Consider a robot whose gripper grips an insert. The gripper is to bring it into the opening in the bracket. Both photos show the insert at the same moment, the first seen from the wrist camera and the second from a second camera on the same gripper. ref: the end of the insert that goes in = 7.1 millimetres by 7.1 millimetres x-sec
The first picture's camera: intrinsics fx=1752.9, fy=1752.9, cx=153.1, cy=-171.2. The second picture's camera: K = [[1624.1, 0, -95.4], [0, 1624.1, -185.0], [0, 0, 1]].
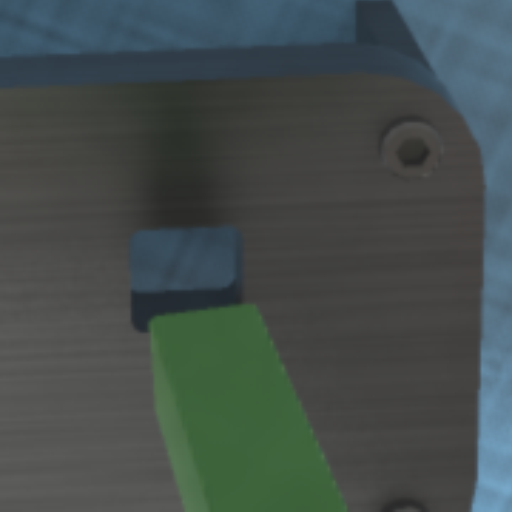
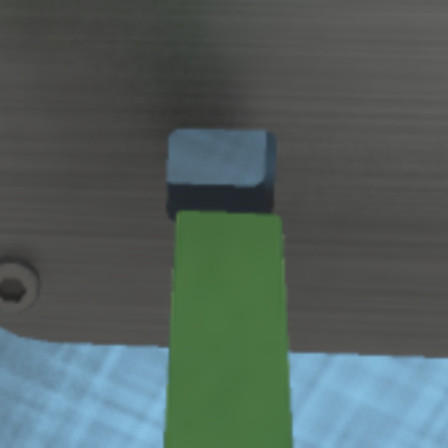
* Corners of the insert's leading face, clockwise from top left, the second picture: (183, 213), (274, 217), (273, 293), (184, 288)
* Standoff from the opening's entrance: 10 mm
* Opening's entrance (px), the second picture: (221, 177)
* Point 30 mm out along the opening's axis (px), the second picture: (267, 441)
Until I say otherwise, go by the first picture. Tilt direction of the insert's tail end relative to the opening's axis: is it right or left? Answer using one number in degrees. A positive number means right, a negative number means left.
6
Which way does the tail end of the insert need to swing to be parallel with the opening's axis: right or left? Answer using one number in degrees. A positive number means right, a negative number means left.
-6
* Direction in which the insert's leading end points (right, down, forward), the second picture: [0.19, -0.32, 0.93]
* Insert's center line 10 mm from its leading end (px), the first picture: (235, 439)
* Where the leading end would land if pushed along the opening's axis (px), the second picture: (215, 178)
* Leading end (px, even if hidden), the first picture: (205, 356)
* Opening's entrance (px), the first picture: (186, 280)
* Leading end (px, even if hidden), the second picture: (228, 253)
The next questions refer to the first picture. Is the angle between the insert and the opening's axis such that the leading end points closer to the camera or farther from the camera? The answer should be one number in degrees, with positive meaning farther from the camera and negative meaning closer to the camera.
1
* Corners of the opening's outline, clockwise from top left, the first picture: (129, 231), (242, 225), (243, 328), (131, 333)
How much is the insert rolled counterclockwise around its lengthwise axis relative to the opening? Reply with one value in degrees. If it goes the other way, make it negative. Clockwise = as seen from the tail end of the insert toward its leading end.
2
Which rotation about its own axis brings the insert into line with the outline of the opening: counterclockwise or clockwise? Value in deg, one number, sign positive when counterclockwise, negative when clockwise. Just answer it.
-2
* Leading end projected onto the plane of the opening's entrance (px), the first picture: (192, 278)
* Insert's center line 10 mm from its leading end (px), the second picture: (228, 343)
